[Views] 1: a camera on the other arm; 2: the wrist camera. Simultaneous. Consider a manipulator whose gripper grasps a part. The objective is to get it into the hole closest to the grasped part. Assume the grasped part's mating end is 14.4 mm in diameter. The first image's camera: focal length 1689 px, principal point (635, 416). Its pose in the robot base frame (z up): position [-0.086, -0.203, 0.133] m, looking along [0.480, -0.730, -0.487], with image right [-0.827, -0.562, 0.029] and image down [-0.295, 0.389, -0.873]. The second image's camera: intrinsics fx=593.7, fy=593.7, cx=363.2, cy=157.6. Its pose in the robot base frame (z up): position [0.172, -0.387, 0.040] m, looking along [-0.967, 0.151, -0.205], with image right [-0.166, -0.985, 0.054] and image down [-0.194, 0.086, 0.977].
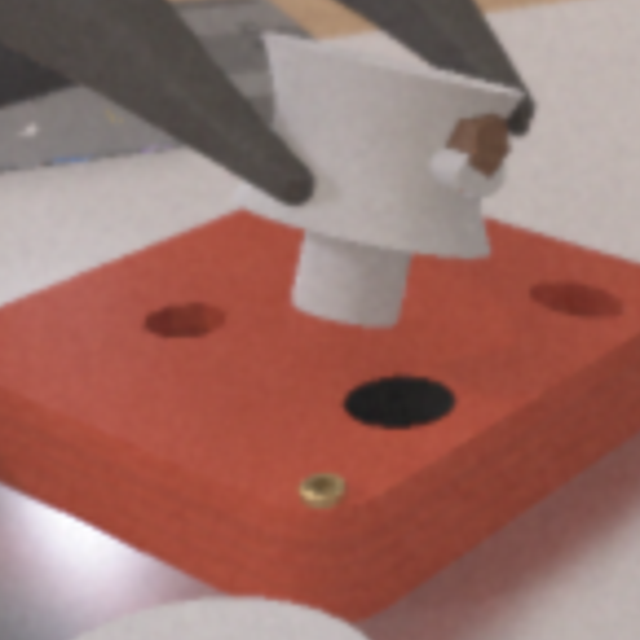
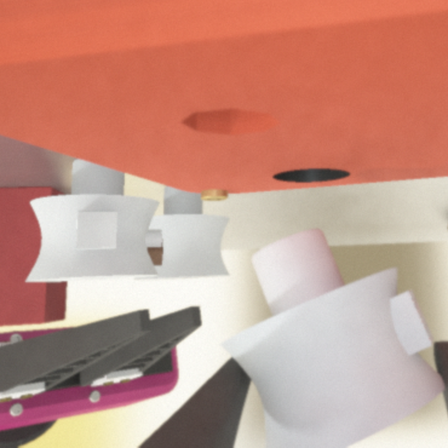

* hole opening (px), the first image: (399, 401)
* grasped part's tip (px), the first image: (344, 312)
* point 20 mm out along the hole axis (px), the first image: (393, 272)
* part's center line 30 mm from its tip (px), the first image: (388, 96)
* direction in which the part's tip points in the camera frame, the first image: [-0.23, 0.95, 0.21]
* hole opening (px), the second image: (311, 175)
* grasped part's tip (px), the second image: (286, 243)
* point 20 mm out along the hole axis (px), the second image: (315, 275)
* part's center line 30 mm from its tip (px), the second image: (347, 398)
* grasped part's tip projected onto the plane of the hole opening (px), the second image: (284, 172)
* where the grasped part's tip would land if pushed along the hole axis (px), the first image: (350, 400)
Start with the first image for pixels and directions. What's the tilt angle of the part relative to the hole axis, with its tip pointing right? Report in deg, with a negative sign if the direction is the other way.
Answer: -14
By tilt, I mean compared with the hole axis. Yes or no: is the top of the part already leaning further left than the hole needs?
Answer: no
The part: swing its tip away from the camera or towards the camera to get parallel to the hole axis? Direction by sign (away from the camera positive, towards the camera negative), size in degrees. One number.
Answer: 15
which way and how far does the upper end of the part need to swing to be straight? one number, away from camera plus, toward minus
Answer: -15°
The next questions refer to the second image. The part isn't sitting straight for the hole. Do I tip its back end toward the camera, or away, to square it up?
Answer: Away
